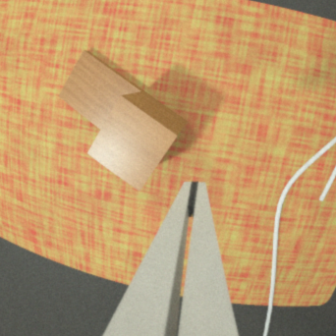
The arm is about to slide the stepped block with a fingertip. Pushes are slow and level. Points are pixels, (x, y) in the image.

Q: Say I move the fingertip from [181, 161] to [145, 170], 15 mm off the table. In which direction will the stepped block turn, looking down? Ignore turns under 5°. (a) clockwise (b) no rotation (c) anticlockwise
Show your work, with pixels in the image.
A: In the image, it goes mostly left.
The center of mass is at [132, 127]. Projected to the push's height, it's at [136, 124].
The push's line passes below the center of mass.
Pushing left, below the center of mass, turns it clockwise.
Answer: a
